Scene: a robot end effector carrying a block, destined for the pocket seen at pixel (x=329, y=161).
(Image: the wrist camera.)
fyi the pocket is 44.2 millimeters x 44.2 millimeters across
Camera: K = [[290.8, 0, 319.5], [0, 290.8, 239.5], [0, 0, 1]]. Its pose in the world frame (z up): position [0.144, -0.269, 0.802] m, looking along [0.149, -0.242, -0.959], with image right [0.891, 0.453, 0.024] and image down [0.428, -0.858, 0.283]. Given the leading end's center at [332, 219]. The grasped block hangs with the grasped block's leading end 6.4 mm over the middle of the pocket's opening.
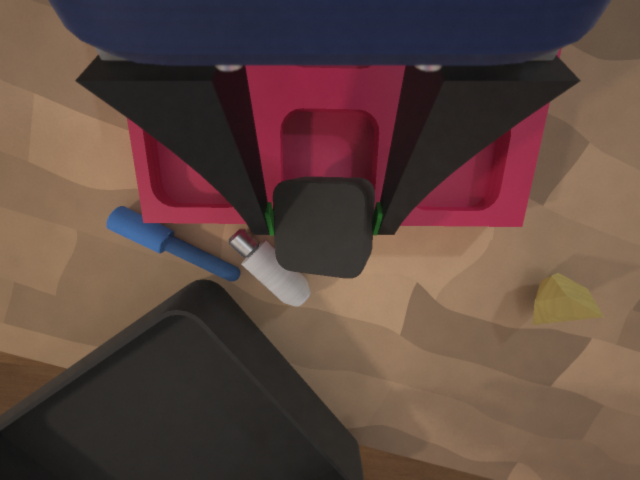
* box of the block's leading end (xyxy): [294, 177, 374, 261]
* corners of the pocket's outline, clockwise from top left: [279, 107], [380, 109], [373, 209], [281, 208]
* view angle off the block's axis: 20°
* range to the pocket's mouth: 13.8 cm
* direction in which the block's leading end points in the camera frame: [0.31, -0.27, 0.91]
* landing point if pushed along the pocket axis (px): [331, 216]

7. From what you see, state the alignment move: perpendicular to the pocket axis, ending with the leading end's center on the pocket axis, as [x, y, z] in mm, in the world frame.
[-12.7, 22.3, 0.0]

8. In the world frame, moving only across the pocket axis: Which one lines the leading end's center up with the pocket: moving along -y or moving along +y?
+y

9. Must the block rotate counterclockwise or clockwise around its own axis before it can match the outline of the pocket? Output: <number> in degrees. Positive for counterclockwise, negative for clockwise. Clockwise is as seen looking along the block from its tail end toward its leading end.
-1

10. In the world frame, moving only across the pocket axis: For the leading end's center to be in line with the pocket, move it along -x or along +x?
-x

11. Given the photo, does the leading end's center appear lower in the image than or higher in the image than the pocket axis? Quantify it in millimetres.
lower, 25.6 mm

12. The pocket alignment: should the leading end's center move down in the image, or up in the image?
up

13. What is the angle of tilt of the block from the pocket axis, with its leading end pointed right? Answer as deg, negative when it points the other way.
20

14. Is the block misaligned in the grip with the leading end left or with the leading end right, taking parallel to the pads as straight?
right
